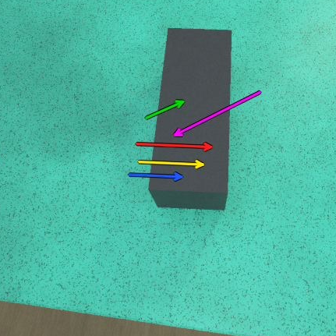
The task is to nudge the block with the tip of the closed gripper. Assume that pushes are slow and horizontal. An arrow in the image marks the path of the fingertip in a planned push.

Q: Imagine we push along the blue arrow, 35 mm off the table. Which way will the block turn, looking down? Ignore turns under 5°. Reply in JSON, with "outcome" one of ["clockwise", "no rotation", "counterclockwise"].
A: {"outcome": "counterclockwise"}
